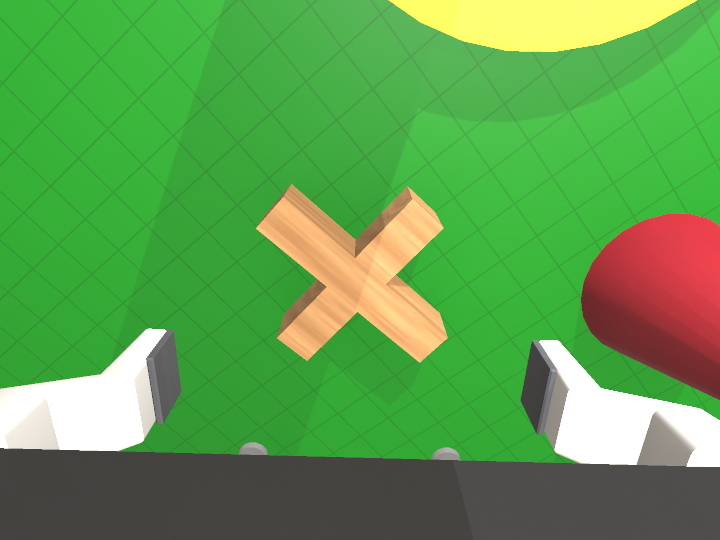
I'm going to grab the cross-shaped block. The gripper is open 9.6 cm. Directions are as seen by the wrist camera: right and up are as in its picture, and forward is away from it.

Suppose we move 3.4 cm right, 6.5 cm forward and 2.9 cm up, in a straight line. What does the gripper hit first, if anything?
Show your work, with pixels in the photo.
Path of the gripper's tip: [352, 366] to [437, 264]
Height above the table: 12.4 cm to 5.2 cm
Nothing is in the way.
Answer: Nothing
